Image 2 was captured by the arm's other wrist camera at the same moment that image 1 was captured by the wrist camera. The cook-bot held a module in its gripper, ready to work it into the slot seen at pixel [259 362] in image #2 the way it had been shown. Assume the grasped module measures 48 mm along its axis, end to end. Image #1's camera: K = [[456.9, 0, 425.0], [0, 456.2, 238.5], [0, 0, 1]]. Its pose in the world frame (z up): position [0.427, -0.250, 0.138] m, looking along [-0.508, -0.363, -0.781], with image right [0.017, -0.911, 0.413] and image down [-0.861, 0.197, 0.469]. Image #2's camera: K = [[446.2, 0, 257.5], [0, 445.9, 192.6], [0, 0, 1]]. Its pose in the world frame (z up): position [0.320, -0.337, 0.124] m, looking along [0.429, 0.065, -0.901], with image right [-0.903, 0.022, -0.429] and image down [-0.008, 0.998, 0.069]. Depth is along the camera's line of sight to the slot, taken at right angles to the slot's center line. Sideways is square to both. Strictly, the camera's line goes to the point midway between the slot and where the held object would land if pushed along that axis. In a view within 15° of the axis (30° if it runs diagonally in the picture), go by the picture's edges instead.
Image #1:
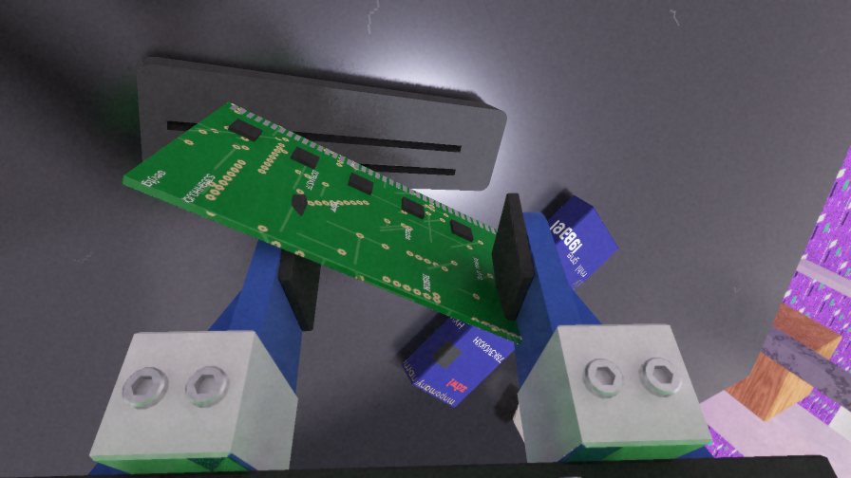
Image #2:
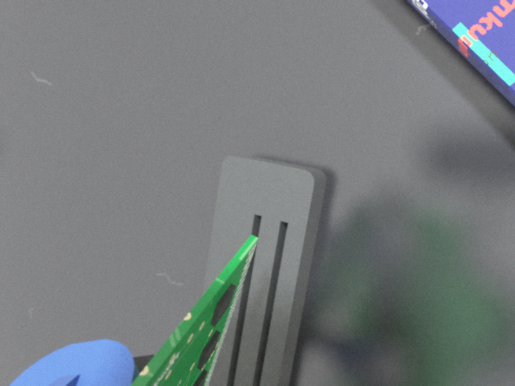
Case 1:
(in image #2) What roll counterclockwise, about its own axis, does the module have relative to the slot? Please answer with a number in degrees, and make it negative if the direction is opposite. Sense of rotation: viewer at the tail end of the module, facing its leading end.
-16

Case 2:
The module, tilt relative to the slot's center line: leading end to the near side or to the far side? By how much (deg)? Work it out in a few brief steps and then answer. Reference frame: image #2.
If it were straight, the module would be seen about 39° from end-on
It's seen about 56° from end-on
Its tail end leans 56 - 39 = 17° to the far side, so its leading end points to the near side
=> Near side, 17°

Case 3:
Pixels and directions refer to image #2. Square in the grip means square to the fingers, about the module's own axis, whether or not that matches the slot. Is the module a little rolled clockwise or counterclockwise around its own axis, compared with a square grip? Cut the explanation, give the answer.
Clockwise

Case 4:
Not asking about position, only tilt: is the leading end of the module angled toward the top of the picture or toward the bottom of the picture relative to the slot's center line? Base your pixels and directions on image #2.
Up
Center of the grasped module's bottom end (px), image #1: x=386, y=179
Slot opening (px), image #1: x=332, y=165
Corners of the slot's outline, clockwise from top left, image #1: x=174, y=153, x=452, y=169, x=451, y=175, x=174, y=161
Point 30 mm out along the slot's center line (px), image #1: x=362, y=207
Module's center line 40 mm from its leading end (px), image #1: x=378, y=258
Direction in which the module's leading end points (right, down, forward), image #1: [-0.04, -0.50, 0.87]
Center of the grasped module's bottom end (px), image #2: x=213, y=360
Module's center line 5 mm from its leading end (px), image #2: x=203, y=375
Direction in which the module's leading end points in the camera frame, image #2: [0.40, -0.44, 0.80]
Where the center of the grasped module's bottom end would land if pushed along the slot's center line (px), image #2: x=251, y=330
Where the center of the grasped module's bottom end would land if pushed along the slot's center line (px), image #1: x=361, y=153

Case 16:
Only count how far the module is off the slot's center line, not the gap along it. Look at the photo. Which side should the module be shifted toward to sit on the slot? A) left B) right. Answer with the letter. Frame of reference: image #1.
A

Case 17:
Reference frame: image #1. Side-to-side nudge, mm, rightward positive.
-9.4 mm
